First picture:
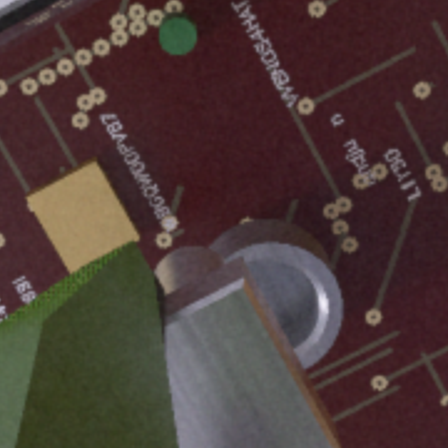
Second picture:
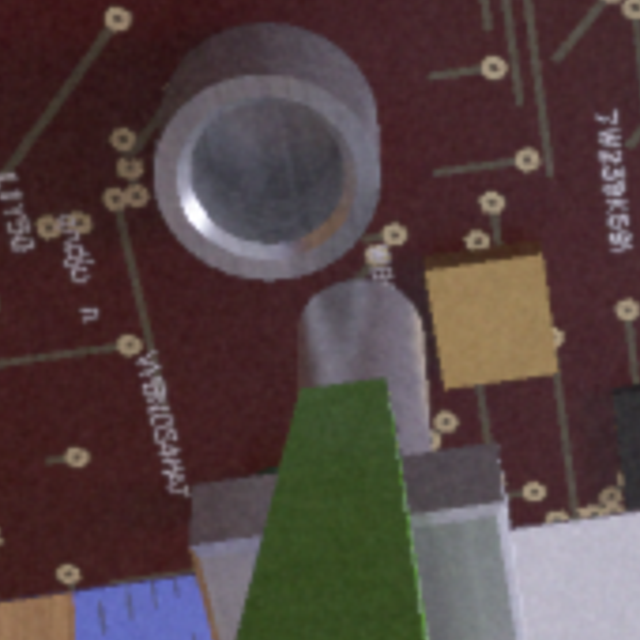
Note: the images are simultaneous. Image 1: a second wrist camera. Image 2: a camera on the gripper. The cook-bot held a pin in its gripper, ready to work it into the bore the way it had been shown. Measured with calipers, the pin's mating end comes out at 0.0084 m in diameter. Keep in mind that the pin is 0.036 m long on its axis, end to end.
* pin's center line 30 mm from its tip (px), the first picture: (199, 390)
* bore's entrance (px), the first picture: (271, 311)
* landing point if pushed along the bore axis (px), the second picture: (358, 283)
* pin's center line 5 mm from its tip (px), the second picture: (361, 368)
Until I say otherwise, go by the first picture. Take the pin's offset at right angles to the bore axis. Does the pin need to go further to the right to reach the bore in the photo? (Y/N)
Y
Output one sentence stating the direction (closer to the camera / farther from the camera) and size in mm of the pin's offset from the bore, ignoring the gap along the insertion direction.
The pin is 7 mm closer to the camera.
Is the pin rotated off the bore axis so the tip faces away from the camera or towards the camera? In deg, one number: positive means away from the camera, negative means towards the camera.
+1
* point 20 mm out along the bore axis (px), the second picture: (262, 320)
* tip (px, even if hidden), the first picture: (193, 283)
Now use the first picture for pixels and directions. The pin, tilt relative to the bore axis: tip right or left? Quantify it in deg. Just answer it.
0°
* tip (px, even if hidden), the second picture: (359, 329)
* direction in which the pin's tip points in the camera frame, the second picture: [-0.09, -0.56, 0.82]
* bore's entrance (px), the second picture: (267, 179)
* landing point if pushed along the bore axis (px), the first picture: (191, 263)
